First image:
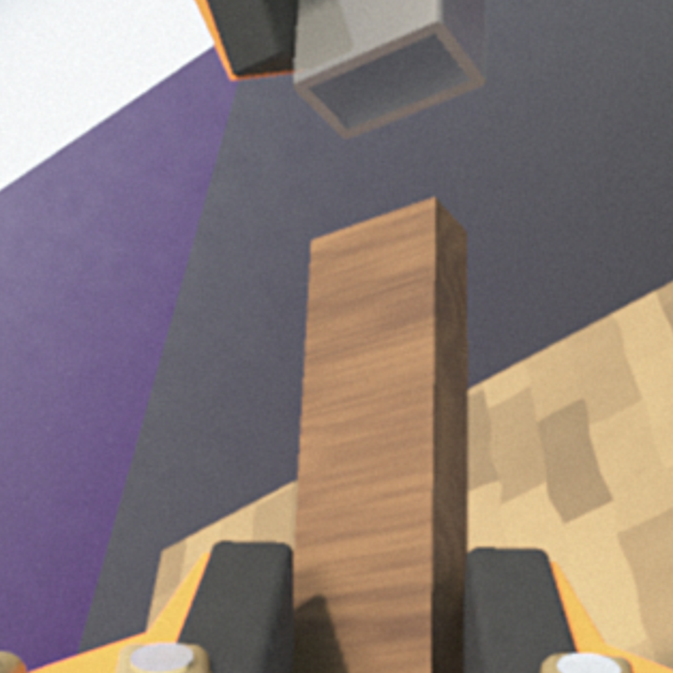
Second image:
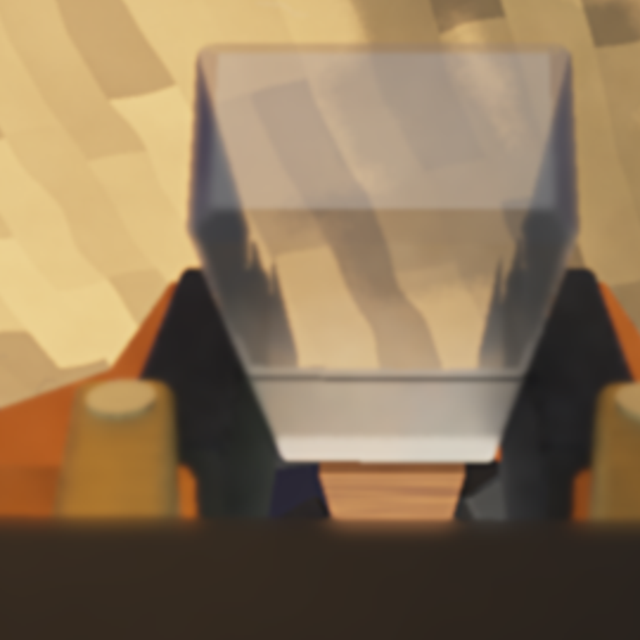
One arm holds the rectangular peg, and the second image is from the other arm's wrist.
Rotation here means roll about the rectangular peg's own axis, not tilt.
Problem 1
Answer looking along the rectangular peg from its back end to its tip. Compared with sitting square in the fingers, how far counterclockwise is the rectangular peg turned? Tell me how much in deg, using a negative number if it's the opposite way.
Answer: 32
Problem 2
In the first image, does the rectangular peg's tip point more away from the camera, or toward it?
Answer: away
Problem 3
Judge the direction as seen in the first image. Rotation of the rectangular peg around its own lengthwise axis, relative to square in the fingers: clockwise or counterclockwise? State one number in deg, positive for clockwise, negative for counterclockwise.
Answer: -32
